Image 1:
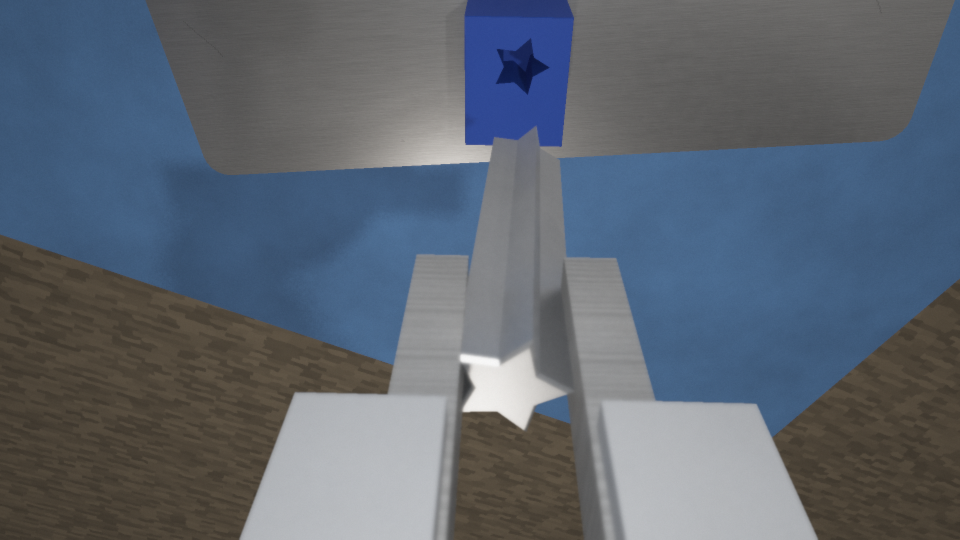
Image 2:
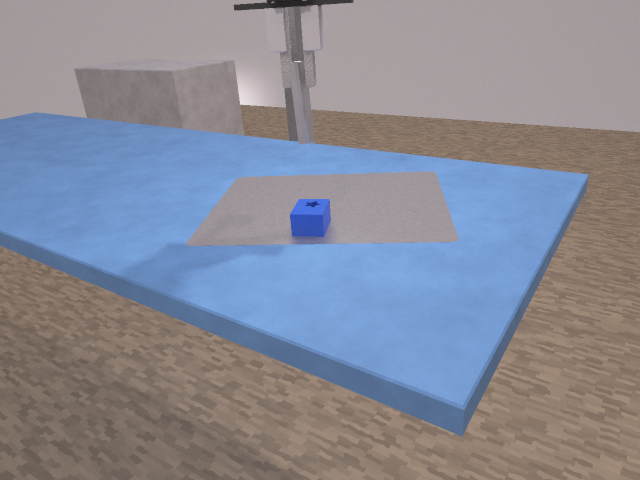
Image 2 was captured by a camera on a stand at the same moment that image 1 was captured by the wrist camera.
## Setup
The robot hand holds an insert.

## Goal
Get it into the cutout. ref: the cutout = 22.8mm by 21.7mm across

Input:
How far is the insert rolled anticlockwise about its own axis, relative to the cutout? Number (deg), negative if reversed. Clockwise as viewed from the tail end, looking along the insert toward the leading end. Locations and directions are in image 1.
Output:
0
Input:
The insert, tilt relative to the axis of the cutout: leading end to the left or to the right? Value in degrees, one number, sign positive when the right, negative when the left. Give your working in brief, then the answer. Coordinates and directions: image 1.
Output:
Leading end at (523, 157)
50 mm back along its center line: (517, 244)
If it were straight, that would be at (529, 254)
The difference has a component of 10.9 px to the left
At about 4.47 px/mm, that's 10.9 / 4.47 = 2.4 mm
Its tail end leans asin(2.4 / 50) = 3° that way, so its leading end points to the right
So: 3
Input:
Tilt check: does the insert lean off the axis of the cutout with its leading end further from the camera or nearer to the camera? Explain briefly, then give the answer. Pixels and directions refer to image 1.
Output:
If it were straight, the insert would be seen about 26° from end-on
It's seen about 22° from end-on
Its tail end leans 26 - 22 = 4° nearer to the camera, so its leading end points further from the camera
So: further
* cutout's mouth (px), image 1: (520, 67)
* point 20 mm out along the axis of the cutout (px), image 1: (521, 83)
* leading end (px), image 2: (306, 143)
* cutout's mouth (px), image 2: (312, 204)
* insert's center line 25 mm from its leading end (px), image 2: (304, 122)
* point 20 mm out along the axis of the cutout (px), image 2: (311, 189)
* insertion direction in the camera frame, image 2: [0.06, 0.90, 0.43]
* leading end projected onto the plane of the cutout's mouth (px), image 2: (311, 204)
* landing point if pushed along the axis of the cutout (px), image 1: (517, 69)
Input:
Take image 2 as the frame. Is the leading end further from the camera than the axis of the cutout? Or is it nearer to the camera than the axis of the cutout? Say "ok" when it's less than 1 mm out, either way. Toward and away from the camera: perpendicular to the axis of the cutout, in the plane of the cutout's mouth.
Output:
ok
